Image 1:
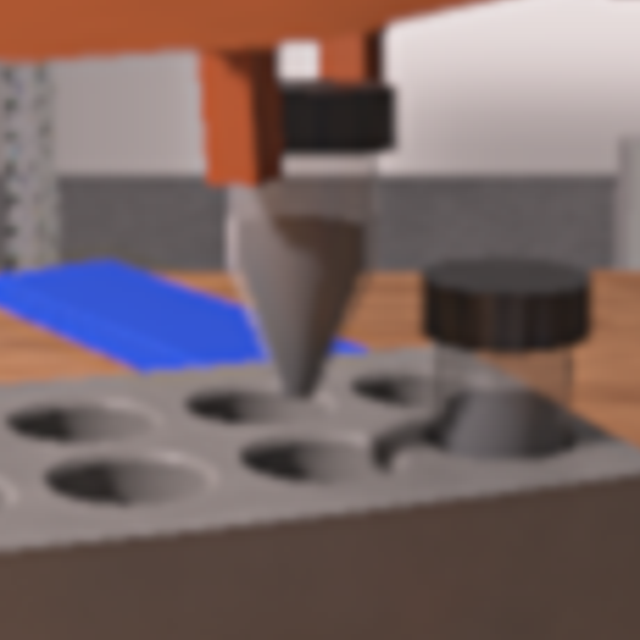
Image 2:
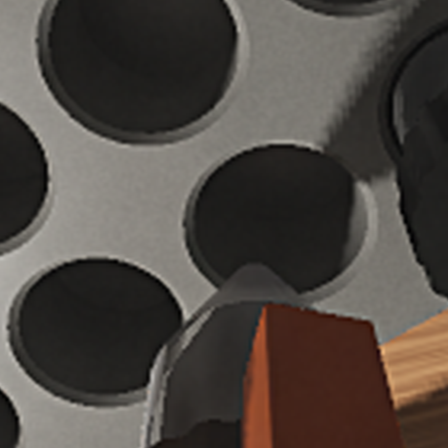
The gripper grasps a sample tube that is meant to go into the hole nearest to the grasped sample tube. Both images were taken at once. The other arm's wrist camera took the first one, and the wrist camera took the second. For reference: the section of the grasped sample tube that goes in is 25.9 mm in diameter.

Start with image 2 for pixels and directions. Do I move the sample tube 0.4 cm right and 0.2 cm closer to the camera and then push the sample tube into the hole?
Not yet. Swing the sample tube's rear end 2° farther from the camera, pivoting on its tip. Then make that move, and guide it straight in.
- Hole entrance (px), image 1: [323, 456]
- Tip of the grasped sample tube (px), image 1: [298, 395]
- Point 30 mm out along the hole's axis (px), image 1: [324, 296]
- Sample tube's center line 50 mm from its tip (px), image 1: [305, 118]
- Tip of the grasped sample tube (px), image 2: [253, 283]
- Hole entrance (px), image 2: [280, 227]
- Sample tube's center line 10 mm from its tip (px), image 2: [255, 325]
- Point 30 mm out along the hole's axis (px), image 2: [289, 356]
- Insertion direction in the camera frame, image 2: [-0.01, -0.35, 0.94]
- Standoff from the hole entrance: 1.2 cm
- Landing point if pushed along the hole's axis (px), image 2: [253, 238]
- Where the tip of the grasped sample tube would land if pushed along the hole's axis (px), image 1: [297, 457]
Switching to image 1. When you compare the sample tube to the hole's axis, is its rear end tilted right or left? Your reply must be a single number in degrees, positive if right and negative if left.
1
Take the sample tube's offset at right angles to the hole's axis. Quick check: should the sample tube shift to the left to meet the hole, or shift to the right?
It should shift to the right.
